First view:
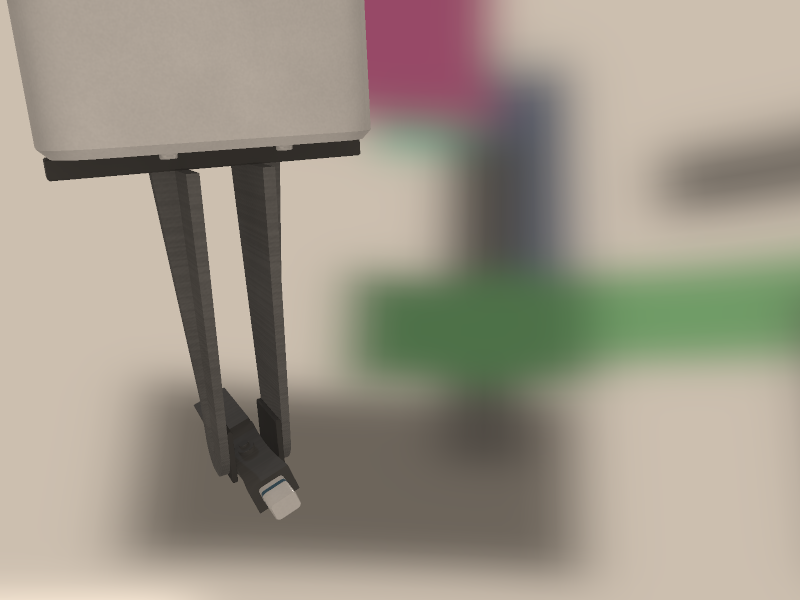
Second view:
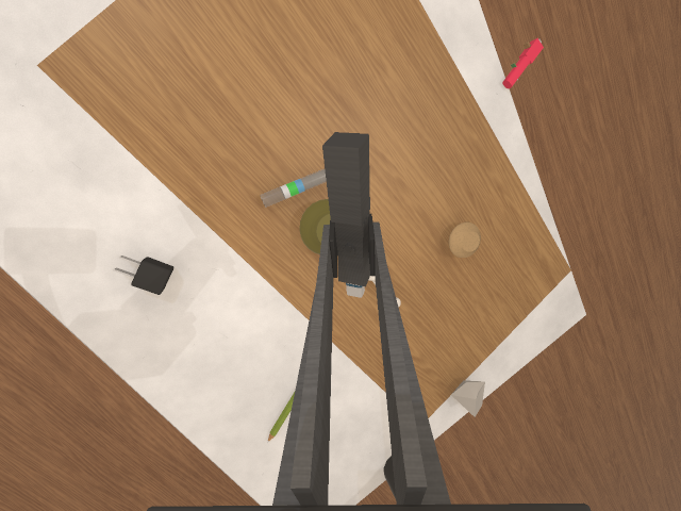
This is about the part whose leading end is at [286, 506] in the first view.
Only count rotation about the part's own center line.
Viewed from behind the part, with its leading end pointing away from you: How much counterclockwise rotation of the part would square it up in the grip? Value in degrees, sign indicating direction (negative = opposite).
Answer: 19

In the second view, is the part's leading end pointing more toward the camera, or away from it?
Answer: Away
